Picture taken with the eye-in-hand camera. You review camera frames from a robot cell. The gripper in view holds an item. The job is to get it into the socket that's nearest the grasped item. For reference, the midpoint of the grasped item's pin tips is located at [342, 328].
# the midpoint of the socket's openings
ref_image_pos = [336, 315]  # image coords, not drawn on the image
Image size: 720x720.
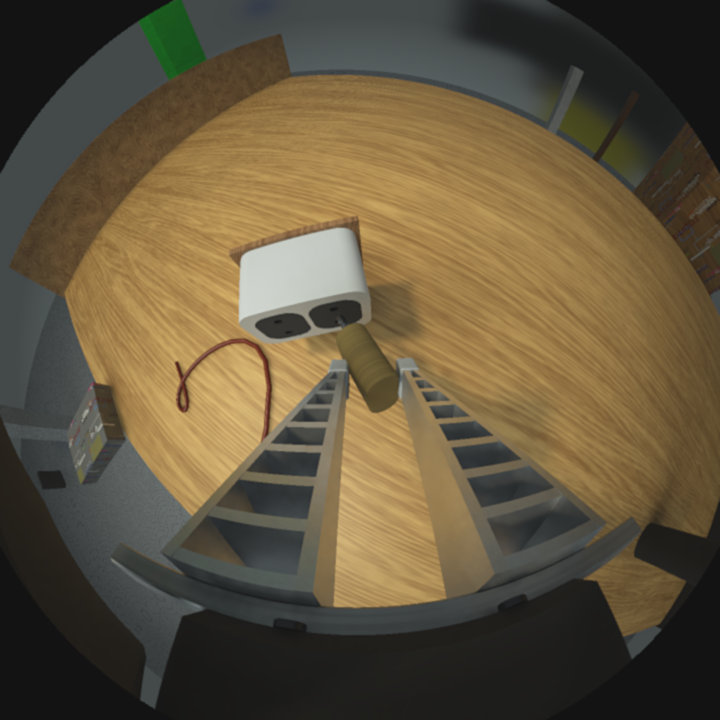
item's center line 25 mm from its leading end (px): [361, 358]
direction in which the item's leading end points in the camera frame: [-0.43, -0.72, 0.55]
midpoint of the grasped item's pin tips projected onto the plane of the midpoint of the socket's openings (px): [340, 316]

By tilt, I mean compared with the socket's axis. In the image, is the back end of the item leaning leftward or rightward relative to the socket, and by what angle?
Rightward, 16°

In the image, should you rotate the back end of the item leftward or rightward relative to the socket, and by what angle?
Leftward, 16°

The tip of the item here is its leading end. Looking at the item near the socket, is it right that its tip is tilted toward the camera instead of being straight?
No

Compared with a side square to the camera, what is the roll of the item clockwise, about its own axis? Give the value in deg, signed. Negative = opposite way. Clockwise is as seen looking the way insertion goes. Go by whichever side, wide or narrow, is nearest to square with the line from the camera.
10
